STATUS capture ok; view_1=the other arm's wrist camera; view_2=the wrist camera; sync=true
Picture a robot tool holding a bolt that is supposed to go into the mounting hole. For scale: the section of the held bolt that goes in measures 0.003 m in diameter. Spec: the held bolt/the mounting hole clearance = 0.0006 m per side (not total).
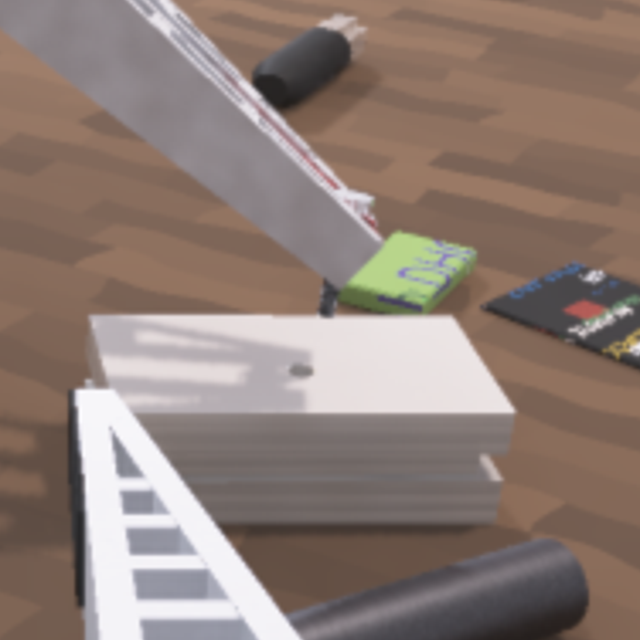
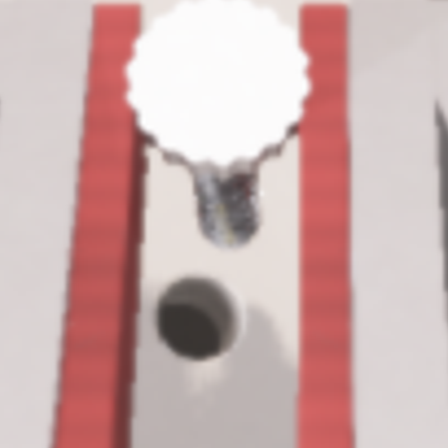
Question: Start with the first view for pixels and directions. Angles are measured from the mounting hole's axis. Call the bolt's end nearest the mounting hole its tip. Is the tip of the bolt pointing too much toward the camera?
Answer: Yes

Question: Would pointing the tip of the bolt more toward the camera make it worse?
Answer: Yes

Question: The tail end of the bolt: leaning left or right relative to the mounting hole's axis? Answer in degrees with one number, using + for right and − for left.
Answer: 4

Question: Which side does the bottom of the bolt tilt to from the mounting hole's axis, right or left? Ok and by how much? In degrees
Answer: 4 degrees left

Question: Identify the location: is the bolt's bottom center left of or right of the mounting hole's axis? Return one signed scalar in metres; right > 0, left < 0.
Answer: 0.0027
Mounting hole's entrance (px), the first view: (301, 370)
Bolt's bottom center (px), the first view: (325, 316)
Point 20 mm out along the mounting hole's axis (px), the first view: (315, 254)
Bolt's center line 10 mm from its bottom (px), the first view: (338, 254)
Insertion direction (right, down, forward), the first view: [-0.04, 0.88, 0.47]
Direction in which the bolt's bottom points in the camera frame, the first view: [-0.15, 0.93, 0.32]
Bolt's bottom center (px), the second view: (229, 220)
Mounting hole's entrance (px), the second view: (199, 317)
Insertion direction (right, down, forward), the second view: [-0.17, 0.27, 0.95]
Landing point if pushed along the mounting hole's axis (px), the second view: (200, 262)
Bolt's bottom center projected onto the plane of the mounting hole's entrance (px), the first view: (318, 372)

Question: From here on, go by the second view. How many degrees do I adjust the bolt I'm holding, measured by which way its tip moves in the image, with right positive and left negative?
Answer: -10°
